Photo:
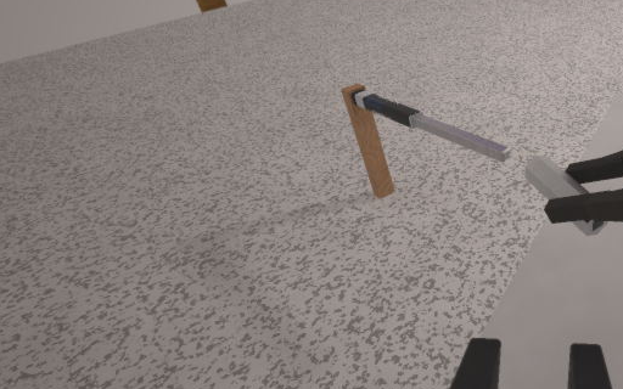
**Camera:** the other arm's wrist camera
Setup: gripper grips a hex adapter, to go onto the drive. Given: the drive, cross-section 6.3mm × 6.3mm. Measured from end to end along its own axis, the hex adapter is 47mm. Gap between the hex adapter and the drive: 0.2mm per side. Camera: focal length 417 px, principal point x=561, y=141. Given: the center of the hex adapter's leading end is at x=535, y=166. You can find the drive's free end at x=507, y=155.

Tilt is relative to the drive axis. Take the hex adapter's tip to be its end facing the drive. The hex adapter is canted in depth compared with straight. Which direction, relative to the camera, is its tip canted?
Away from the camera
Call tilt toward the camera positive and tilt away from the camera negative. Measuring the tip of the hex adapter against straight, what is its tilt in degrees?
-6°
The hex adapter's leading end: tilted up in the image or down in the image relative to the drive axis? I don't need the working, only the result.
up
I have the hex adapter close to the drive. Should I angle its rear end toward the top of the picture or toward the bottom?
Top
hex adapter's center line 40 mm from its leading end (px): x=588, y=213
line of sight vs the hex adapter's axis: 51 degrees
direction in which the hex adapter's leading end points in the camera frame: [-0.62, -0.48, 0.62]
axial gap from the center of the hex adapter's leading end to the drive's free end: 1.78 cm
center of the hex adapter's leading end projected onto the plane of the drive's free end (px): x=509, y=156
